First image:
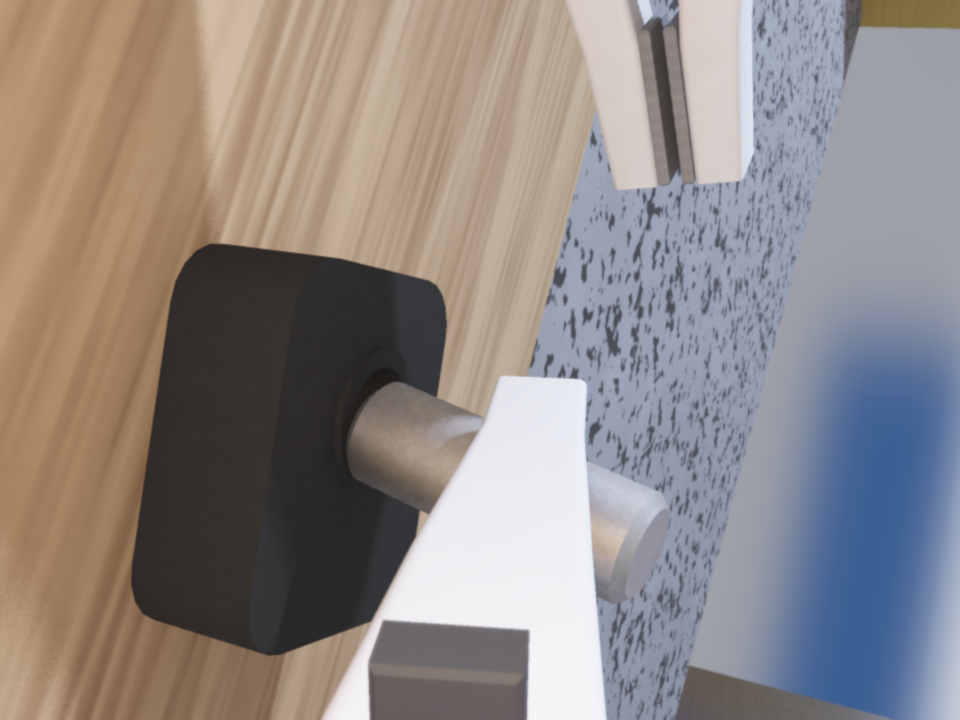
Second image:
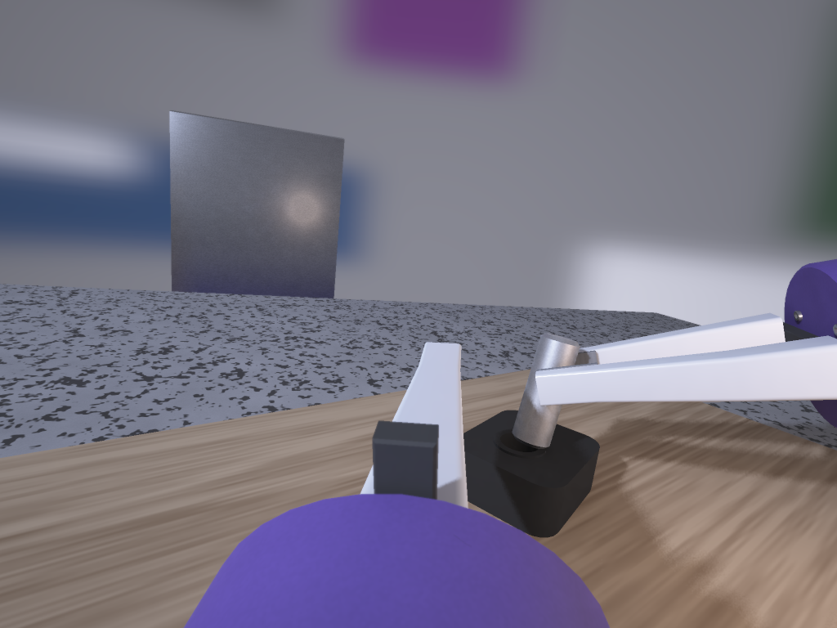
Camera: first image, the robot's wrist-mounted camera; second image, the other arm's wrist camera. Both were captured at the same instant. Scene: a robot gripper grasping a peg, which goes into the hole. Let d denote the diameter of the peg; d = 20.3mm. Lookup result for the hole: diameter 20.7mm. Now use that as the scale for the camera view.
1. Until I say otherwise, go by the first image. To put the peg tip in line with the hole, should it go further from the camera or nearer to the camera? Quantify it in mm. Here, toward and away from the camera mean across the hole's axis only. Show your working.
The first image: tip at (373, 428), hole at (379, 419)
The second image: tip at (529, 441), hole at (519, 442)
Let g be the gap along the axis, d the offset away from the first image's camera, and s the offset downward in the first image
s ≈ 1.9 mm
In the first image it looks -0.7 mm out along the axis: 0.88 g + 0.48 d = -0.7
In the second image it looks 5.1 mm across the axis (right is positive): -0.88 d + 0.47 s = 5.1
Solving: g = 1.8 mm, d = -4.8 mm
=> 4.8 mm further
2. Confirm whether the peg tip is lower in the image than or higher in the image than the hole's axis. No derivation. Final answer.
Lower
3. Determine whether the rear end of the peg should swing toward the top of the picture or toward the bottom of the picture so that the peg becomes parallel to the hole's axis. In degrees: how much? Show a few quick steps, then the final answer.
Tip at (373, 428)
50 mm back along its center line: (604, 533)
If it were straight, that would be at (623, 477)
The difference has a component of 58.4 px toward the bottom of the picture
At about 5.85 px/mm, that's 58.4 / 5.85 = 10.0 mm
Its rear end leans asin(10.0 / 50) = 12° that way, so its tip points toward the top of the picture
=> 12° up
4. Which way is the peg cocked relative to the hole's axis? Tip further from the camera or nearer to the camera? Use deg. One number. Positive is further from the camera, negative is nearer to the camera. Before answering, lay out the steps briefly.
If it were straight, the peg would be seen about 61° from end-on
It's seen about 60° from end-on
Its rear end leans 61 - 60 = 1° nearer to the camera, so its tip points further from the camera
=> +1
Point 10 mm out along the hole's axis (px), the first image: (424, 427)
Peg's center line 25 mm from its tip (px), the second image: (543, 397)
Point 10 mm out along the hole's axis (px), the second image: (522, 425)
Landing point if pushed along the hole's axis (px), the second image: (529, 444)
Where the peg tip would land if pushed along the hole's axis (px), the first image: (365, 426)
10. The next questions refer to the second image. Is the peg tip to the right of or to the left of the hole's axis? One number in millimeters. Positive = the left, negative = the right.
-5.1
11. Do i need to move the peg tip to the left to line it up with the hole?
Yes
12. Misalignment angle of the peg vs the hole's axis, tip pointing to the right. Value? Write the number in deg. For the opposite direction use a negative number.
-7
